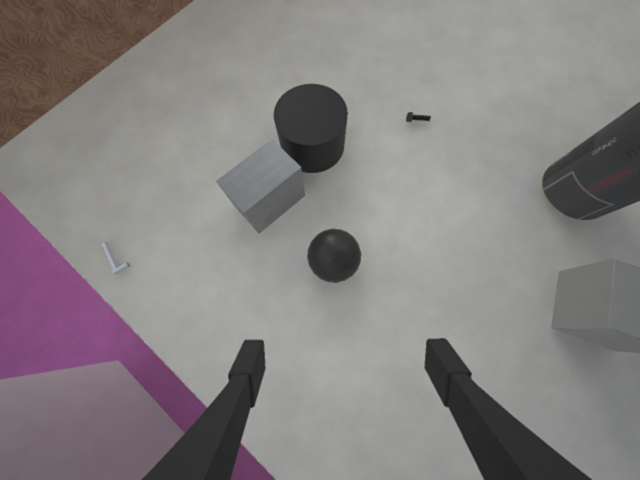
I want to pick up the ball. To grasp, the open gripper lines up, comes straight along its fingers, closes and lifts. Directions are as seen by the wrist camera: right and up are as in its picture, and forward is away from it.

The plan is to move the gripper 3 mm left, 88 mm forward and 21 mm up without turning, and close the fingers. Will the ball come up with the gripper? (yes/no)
no
